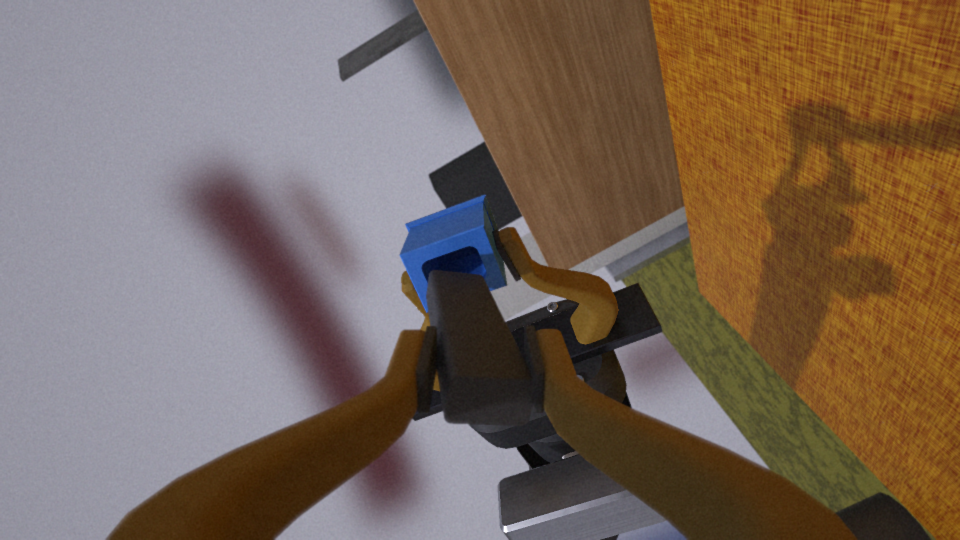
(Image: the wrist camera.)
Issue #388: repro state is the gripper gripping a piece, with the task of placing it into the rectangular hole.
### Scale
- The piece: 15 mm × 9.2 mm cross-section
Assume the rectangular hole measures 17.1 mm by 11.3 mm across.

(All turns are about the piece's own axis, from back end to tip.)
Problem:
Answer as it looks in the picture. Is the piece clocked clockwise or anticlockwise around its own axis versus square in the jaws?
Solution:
Clockwise
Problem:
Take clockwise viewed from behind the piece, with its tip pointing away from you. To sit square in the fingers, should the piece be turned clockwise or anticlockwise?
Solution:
Anticlockwise
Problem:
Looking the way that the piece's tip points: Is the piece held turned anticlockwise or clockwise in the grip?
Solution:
Clockwise
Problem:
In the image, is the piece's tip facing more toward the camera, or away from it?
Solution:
Away
